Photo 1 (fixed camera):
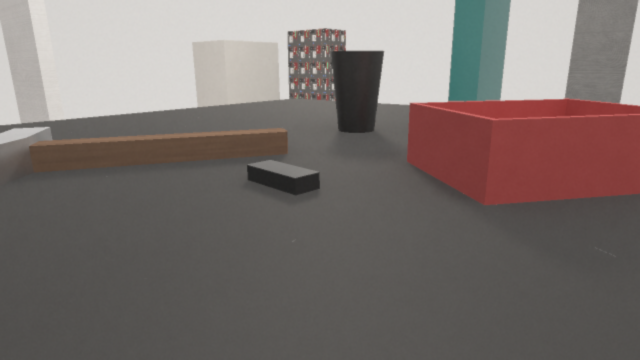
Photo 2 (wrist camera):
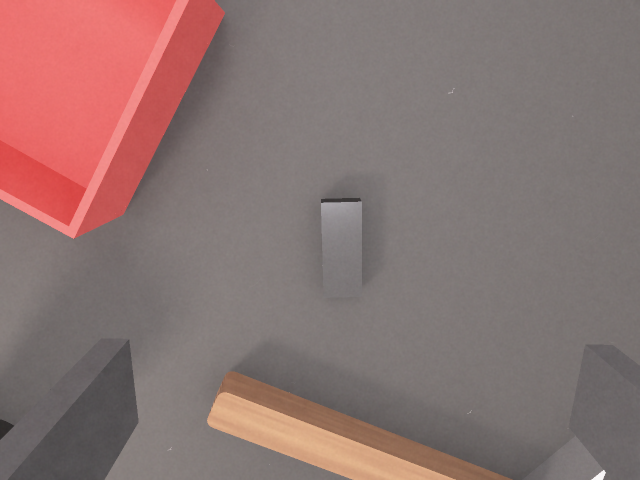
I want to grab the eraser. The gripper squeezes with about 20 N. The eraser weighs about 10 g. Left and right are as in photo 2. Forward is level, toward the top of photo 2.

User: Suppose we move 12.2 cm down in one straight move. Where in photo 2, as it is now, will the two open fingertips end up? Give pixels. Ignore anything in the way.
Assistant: [233, 241] and [438, 244]

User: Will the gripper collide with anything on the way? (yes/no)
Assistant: no
